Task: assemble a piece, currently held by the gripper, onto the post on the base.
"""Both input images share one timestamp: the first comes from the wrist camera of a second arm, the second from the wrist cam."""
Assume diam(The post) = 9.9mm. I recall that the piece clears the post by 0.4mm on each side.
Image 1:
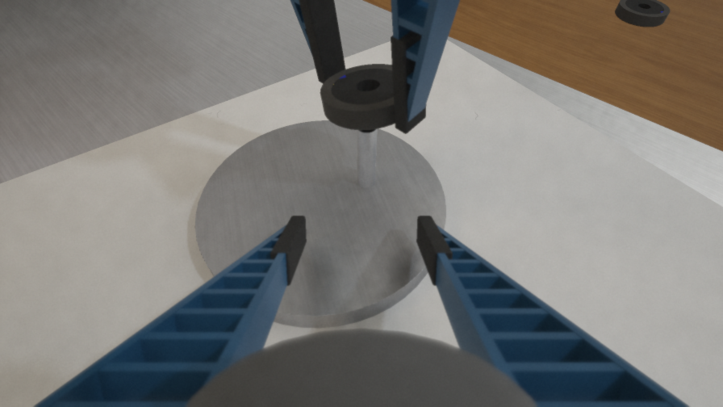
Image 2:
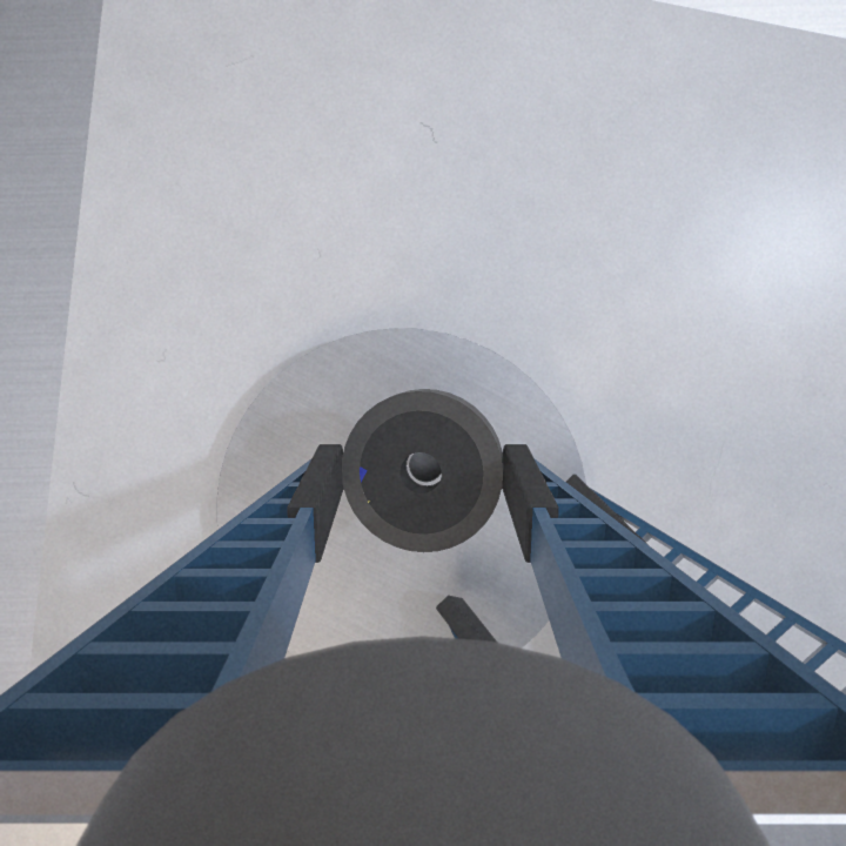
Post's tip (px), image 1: (366, 126)
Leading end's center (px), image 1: (369, 105)
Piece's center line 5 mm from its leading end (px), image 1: (368, 94)
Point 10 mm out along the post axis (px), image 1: (367, 108)
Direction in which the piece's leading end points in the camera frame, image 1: [0.11, 0.72, 0.69]
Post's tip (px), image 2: (426, 465)
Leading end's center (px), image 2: (426, 466)
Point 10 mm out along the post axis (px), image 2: (426, 472)
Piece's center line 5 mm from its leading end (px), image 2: (423, 469)
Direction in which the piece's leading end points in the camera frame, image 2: [0.16, -0.12, 0.98]
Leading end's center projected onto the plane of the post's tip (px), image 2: (425, 458)
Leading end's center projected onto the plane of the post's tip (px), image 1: (369, 124)
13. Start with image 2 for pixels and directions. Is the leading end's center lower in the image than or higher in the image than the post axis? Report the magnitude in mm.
1.9 mm higher
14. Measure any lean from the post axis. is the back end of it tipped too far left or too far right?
left
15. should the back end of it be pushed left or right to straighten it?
right
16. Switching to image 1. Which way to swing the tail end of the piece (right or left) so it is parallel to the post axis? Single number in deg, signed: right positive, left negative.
7
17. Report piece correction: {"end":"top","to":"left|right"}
{"end":"top","to":"right"}
